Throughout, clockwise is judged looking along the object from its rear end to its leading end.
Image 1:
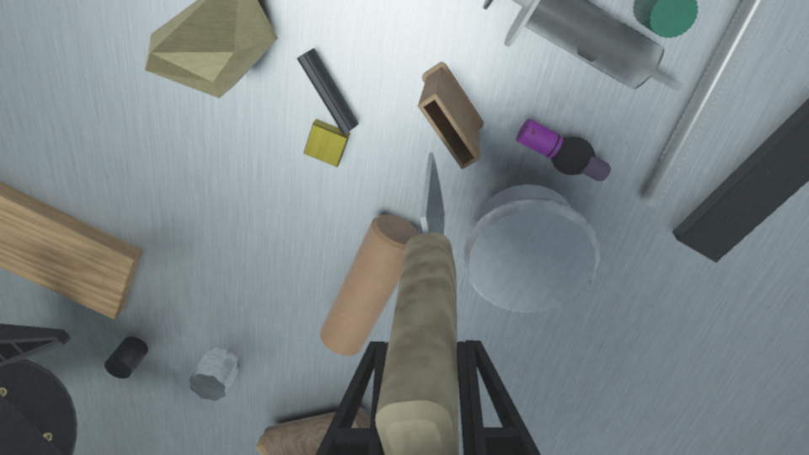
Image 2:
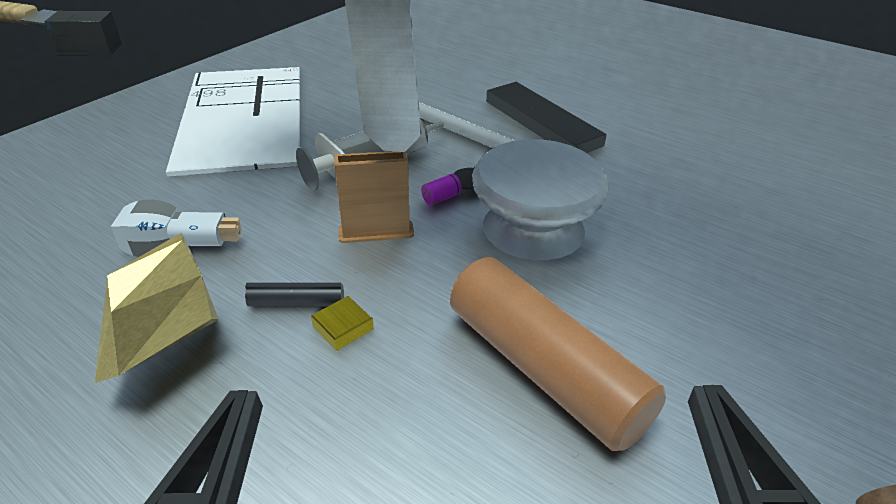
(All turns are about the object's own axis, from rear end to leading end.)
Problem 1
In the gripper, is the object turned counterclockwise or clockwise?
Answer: counterclockwise
